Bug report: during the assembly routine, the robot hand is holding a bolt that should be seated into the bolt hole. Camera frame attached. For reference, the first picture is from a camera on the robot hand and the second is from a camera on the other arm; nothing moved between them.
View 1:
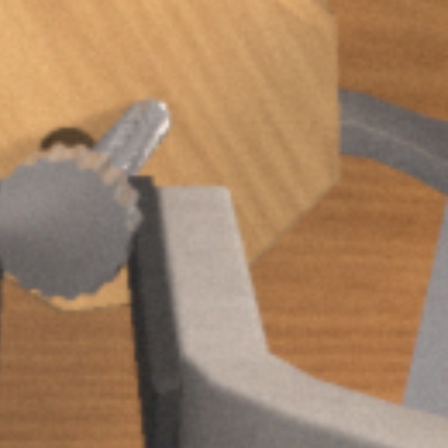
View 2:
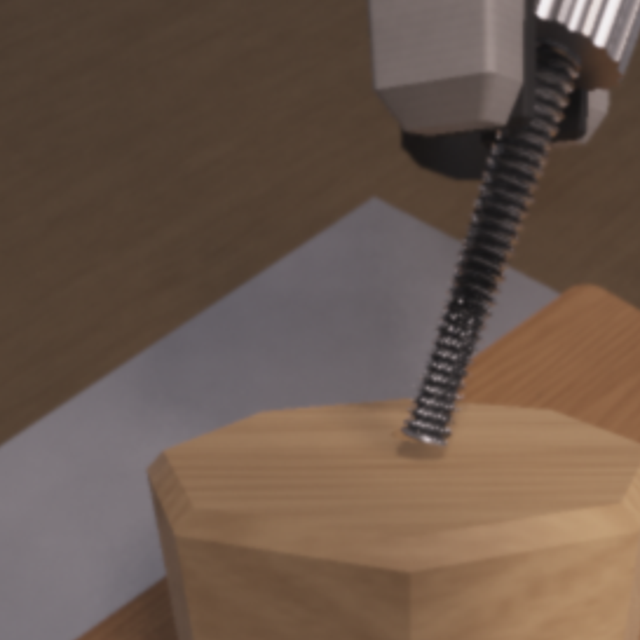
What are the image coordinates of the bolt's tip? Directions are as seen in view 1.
(149, 119)

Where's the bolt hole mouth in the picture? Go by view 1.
(67, 153)

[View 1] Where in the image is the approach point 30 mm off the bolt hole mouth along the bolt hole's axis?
(74, 373)

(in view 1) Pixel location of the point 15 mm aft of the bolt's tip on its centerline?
(109, 167)

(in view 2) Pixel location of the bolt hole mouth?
(421, 433)

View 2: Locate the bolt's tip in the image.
(422, 440)

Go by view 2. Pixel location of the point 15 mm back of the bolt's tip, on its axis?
(493, 232)

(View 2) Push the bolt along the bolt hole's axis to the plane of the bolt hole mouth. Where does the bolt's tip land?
(422, 460)

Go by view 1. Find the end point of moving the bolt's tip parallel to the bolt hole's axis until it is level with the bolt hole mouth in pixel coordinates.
(148, 111)

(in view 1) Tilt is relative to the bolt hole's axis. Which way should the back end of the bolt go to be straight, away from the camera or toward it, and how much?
Away from the camera, 15 degrees.

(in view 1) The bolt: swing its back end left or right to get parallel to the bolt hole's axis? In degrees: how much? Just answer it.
15° right

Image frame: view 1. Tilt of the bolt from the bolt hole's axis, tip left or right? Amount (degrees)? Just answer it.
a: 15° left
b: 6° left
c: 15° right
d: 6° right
c

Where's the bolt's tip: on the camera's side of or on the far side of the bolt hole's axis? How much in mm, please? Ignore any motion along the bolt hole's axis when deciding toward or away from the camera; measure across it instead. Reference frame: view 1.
3.5 mm to the camera's side

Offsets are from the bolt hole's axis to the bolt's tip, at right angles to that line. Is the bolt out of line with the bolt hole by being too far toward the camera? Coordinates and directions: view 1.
Yes

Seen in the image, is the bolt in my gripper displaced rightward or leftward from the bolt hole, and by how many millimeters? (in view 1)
Rightward, 7.6 mm

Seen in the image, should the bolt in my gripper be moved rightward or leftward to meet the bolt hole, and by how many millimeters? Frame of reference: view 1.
Leftward, 7.6 mm
